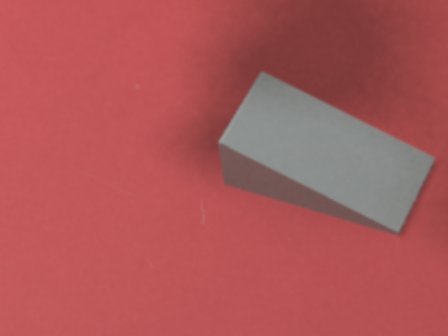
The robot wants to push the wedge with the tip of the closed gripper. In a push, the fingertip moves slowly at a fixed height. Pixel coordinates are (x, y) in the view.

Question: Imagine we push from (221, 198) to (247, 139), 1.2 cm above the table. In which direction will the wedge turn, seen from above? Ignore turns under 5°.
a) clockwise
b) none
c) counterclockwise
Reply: a
